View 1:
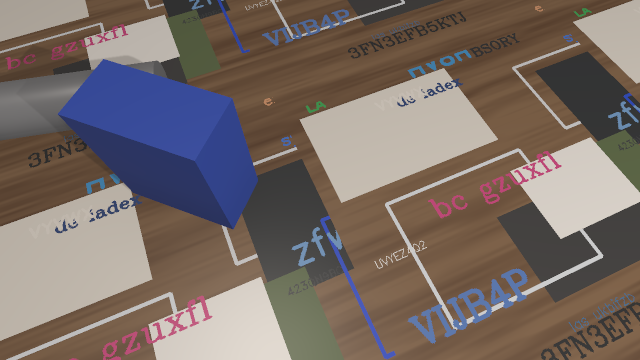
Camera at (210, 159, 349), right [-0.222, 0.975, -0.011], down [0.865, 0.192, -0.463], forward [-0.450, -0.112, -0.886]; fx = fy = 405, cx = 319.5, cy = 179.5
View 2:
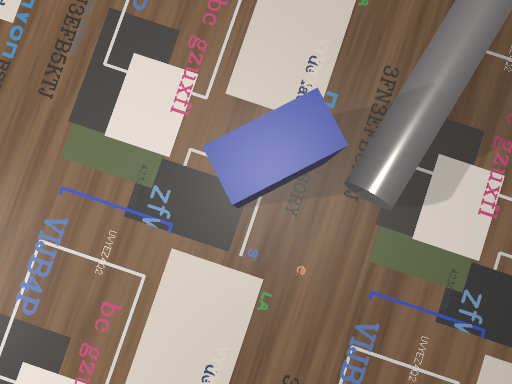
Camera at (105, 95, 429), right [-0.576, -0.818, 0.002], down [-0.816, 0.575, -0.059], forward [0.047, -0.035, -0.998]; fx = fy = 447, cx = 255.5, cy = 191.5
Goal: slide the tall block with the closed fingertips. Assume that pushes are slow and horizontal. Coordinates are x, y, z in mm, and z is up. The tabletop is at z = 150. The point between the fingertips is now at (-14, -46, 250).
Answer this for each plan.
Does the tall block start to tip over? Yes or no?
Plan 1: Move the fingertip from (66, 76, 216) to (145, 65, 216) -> Yes
